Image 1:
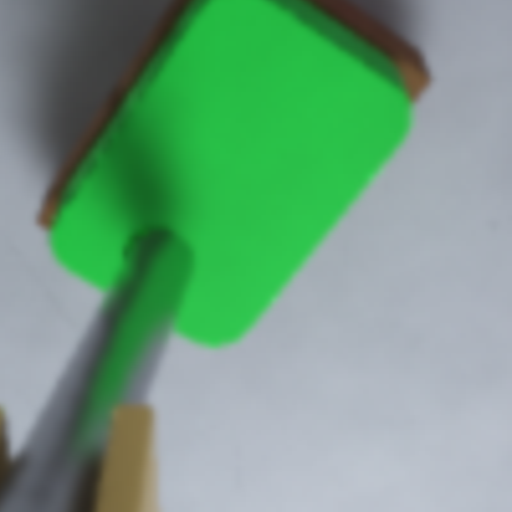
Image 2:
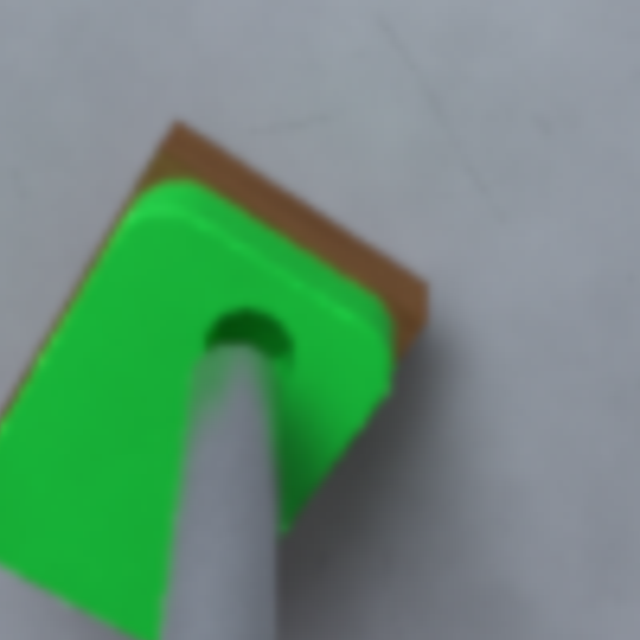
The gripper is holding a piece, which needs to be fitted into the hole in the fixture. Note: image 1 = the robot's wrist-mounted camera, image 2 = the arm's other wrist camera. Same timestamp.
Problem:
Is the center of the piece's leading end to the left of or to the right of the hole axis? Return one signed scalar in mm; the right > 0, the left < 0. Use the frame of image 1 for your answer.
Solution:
+1.0
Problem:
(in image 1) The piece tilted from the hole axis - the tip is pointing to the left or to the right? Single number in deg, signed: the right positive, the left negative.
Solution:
+6
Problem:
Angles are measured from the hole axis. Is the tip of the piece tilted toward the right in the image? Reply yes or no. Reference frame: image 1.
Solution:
yes
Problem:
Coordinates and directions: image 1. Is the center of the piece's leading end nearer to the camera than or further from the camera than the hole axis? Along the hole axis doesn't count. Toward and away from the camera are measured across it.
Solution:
Nearer
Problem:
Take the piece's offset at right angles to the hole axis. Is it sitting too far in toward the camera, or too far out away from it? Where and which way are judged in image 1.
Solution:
Too far in toward the camera
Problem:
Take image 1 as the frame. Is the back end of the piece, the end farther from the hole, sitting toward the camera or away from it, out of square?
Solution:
Toward the camera
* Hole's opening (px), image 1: [157, 257]
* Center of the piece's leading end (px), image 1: [161, 261]
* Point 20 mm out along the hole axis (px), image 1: [149, 310]
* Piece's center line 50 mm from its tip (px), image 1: [111, 373]
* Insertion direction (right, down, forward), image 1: [0.00, -0.48, 0.87]
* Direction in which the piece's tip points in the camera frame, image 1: [0.08, -0.33, 0.94]
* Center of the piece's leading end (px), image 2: [235, 383]
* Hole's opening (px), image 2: [249, 351]
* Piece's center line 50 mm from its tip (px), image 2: [219, 613]
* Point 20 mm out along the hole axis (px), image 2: [231, 407]
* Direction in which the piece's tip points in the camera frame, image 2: [-0.08, -0.62, 0.78]
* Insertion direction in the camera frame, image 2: [0.00, -0.48, 0.87]
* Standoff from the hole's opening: 6.2 mm
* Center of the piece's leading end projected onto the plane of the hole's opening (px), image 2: [240, 366]
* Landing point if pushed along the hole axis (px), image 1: [164, 246]
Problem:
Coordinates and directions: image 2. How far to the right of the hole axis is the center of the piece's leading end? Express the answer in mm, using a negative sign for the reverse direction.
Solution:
-0.5
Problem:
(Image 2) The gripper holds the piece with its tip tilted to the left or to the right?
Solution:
The tip is tilted to the left.
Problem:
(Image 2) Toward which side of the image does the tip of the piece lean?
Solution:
Left
